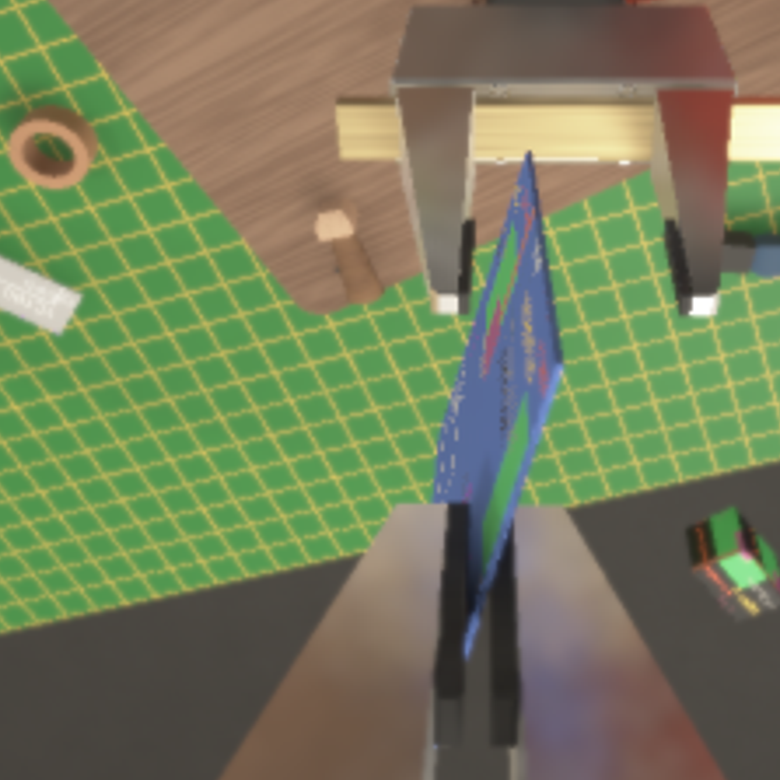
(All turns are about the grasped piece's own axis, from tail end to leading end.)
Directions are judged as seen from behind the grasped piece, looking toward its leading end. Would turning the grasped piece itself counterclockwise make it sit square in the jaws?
Yes
